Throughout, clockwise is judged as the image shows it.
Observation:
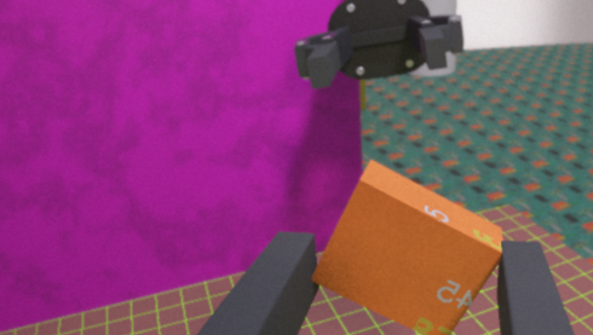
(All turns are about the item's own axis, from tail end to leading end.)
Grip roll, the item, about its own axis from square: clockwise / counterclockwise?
Clockwise
